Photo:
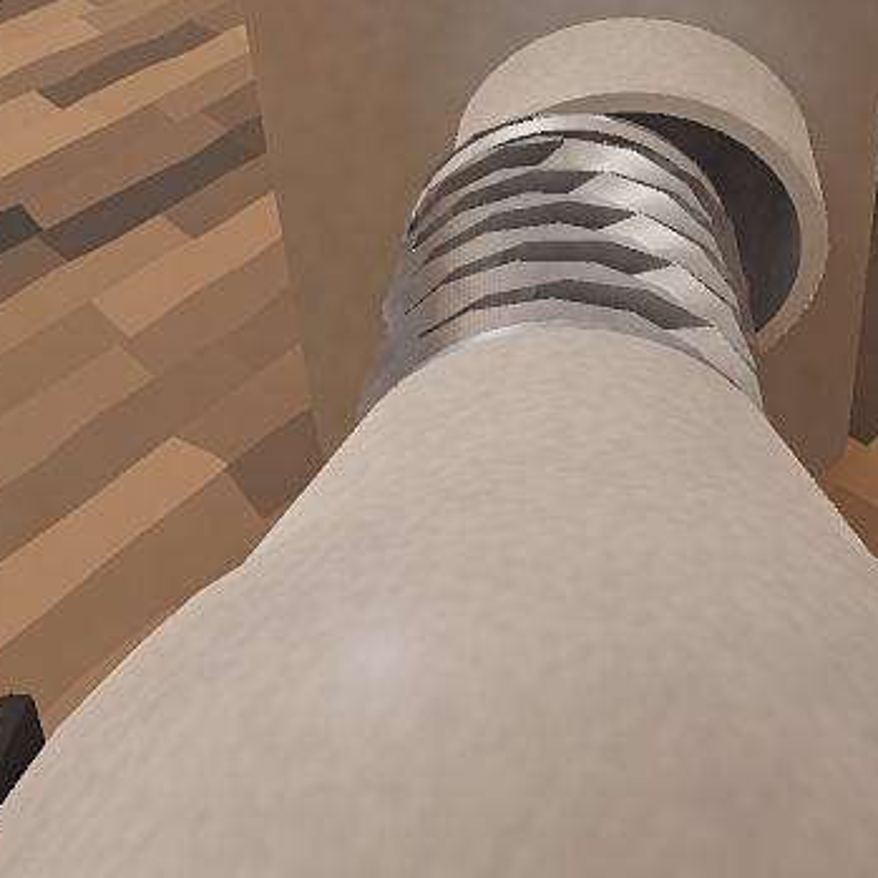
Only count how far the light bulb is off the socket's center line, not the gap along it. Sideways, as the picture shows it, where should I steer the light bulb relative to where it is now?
Further right
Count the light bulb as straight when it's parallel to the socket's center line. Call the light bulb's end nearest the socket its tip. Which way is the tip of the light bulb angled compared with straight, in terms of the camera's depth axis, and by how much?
Away from the camera, 6°
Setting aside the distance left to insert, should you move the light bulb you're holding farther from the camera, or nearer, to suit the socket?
Farther
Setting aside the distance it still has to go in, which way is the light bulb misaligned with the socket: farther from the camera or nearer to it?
Nearer
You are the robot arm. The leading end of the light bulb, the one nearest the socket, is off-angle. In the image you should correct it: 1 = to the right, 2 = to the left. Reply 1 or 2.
1
